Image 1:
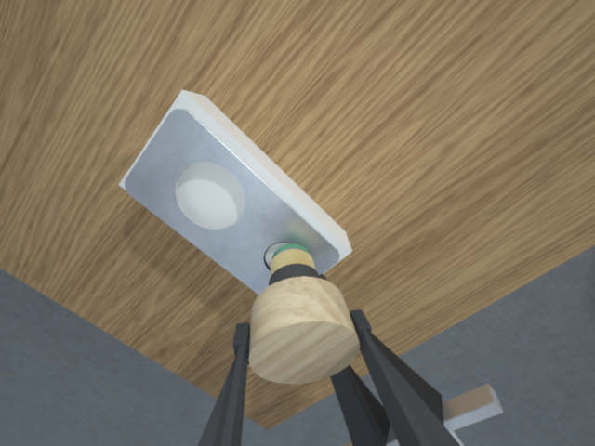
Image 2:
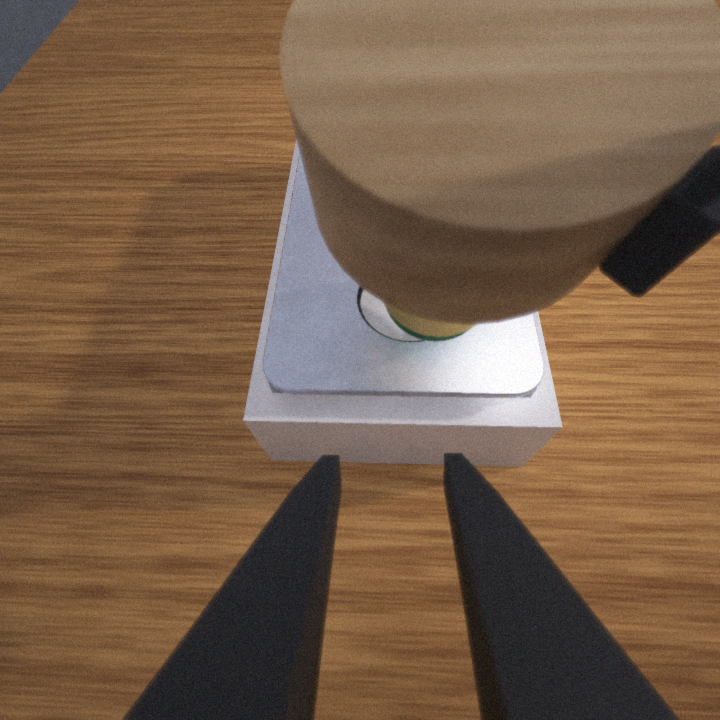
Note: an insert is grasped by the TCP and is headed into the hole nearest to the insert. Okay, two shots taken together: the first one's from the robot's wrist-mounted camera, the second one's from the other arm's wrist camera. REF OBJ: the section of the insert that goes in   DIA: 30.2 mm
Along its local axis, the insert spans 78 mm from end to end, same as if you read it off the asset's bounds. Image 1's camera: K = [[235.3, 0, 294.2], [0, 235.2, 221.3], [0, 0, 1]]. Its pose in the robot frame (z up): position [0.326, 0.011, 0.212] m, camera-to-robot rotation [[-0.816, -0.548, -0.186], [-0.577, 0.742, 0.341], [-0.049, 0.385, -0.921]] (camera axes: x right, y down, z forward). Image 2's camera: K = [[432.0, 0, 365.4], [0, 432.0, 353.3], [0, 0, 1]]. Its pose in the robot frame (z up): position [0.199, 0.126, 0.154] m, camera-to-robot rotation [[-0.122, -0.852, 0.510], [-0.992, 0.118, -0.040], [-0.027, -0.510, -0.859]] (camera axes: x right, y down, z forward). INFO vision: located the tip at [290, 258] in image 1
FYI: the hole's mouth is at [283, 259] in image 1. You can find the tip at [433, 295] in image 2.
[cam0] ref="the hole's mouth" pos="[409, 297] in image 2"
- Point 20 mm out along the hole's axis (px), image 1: [281, 274]
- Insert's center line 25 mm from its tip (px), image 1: [294, 281]
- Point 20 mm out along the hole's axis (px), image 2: [413, 251]
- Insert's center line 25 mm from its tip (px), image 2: [445, 251]
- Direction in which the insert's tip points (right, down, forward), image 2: [0.04, 0.30, 0.95]
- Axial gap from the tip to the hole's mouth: 3.4 mm
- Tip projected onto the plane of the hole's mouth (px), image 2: [432, 302]
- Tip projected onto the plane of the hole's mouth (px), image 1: [291, 255]
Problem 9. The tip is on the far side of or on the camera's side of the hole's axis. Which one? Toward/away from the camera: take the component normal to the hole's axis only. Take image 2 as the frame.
Camera's side
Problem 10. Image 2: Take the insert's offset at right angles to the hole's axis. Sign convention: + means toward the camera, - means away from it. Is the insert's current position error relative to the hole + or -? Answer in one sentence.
The error is +.
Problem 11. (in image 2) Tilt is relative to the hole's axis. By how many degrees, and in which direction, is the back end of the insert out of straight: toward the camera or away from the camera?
13°, toward the camera
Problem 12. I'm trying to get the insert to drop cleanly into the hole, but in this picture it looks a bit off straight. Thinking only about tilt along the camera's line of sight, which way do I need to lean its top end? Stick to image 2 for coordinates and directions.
Away from the camera
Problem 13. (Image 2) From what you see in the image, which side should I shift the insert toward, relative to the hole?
The left
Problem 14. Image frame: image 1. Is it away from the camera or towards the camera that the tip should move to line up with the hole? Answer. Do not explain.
Away
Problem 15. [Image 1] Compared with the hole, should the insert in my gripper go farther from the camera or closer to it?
It should go farther from the camera.
